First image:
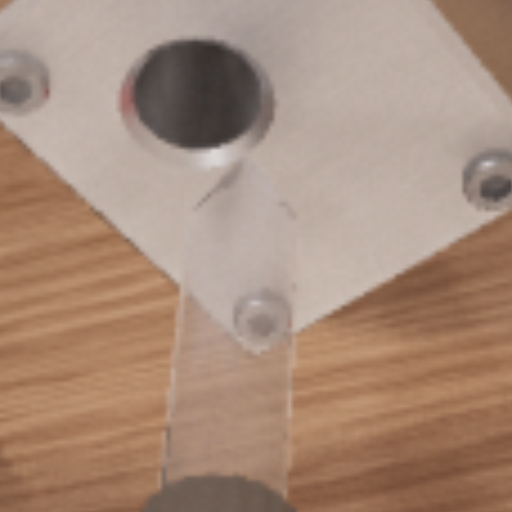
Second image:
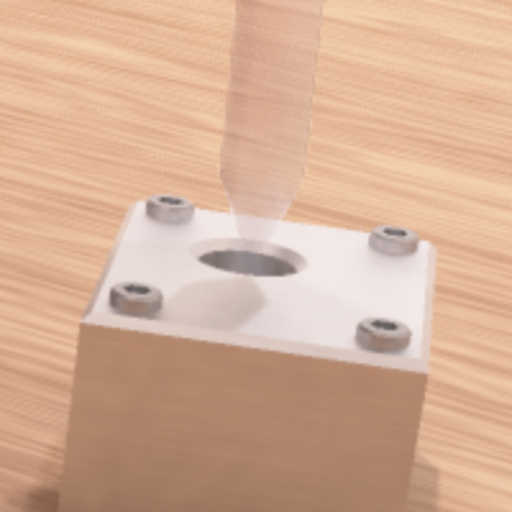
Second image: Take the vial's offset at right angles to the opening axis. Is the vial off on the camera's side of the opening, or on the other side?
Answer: the camera's side
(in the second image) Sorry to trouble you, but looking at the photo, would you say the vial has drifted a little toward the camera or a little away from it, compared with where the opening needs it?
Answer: toward
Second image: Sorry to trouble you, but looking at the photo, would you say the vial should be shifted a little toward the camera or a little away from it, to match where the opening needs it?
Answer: away
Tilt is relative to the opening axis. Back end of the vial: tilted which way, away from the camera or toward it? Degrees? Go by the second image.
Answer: Away from the camera, 2°
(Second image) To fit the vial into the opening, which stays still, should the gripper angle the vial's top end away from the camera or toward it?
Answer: Angle the top end 2 degrees toward the camera.
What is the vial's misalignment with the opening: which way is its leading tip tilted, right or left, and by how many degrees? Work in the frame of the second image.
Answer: Right, 2 degrees
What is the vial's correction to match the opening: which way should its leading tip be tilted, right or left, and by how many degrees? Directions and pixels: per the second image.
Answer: Left, 2 degrees
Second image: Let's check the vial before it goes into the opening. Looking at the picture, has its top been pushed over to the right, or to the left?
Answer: Left
